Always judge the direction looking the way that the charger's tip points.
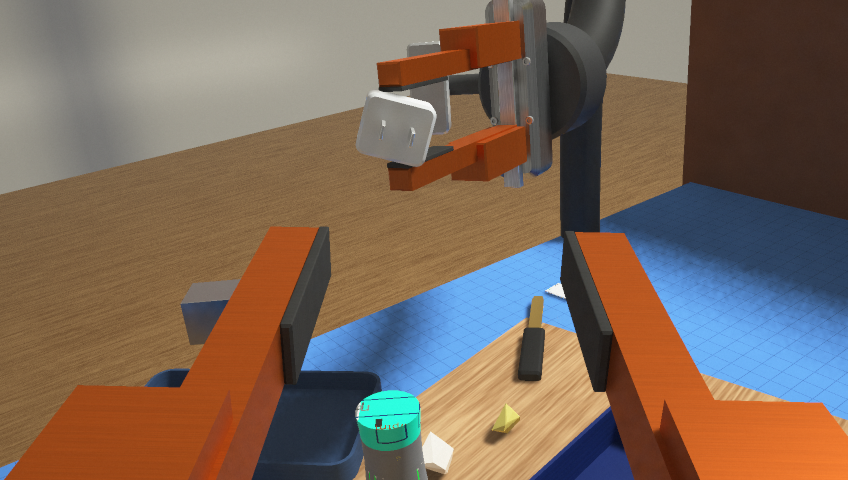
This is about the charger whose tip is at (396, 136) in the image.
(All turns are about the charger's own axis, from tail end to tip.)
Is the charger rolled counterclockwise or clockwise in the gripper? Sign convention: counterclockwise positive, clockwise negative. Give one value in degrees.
20.0
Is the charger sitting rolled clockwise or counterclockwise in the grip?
counterclockwise
